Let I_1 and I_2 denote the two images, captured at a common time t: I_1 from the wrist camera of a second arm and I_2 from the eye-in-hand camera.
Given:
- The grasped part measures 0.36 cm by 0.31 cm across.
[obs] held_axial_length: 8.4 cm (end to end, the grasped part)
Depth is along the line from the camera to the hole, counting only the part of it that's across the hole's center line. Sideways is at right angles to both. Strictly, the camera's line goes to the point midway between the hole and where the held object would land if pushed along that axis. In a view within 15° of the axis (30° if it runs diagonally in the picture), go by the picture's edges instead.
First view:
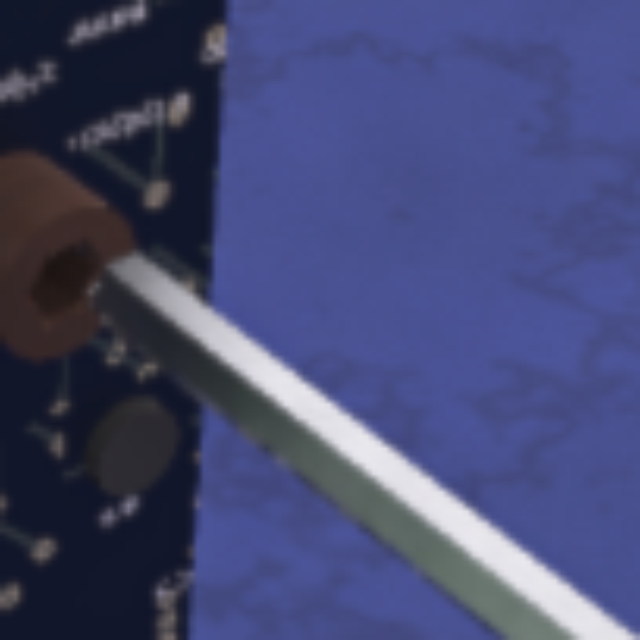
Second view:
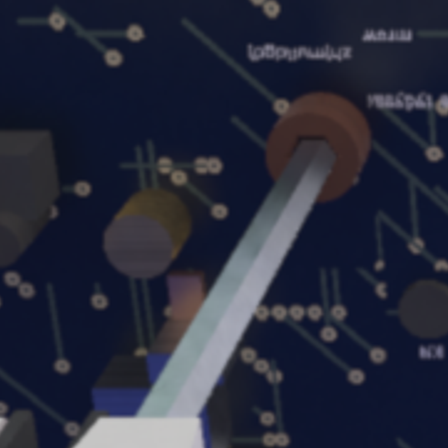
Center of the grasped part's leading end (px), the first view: [117, 286]
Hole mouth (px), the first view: [66, 283]
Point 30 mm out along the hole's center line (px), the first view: [509, 637]
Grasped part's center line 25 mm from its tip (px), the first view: [489, 579]
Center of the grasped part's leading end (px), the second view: [315, 156]
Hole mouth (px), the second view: [312, 157]
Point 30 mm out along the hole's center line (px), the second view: [229, 301]
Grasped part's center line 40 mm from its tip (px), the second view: [195, 366]
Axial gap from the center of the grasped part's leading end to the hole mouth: 3 mm
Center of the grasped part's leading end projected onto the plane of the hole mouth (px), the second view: [321, 146]
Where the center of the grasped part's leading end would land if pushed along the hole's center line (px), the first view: [82, 259]
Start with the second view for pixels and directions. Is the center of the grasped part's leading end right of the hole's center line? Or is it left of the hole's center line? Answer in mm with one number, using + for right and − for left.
0
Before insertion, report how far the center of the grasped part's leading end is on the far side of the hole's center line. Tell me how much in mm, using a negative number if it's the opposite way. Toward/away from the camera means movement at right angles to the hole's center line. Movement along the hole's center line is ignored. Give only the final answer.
-1
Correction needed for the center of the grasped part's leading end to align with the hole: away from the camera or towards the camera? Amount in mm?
Away, 1 mm
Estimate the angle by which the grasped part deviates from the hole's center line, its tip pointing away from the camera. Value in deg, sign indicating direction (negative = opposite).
-0.1
